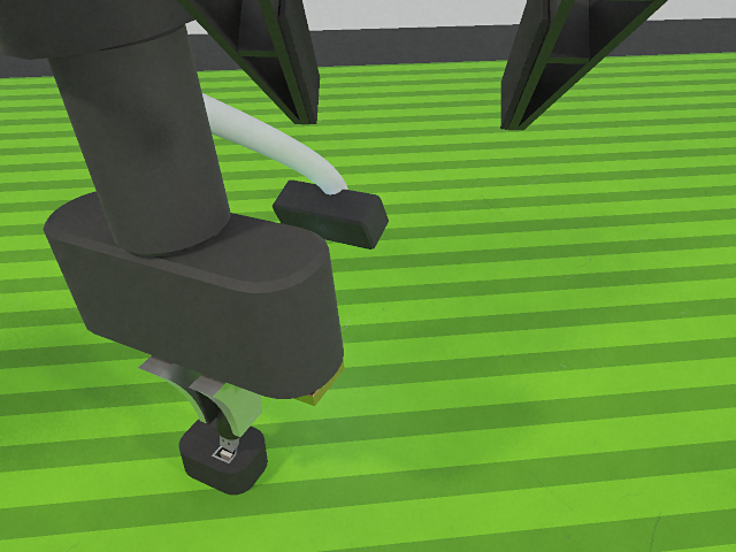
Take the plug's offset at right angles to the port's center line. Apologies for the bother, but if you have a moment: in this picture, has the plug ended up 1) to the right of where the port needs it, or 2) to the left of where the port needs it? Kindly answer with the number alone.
1
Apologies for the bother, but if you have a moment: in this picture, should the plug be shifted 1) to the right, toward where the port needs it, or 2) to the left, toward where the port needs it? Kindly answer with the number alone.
2
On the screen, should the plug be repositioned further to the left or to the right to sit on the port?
It should be repositioned further to the left.
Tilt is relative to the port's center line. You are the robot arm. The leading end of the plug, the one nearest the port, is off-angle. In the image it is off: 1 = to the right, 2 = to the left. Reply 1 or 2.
2
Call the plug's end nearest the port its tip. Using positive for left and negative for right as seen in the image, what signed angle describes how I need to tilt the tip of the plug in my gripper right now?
-8.1°
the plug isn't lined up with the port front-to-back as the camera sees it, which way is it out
back, away from the camera
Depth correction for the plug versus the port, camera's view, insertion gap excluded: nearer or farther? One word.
nearer
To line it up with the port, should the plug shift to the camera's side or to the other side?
the camera's side
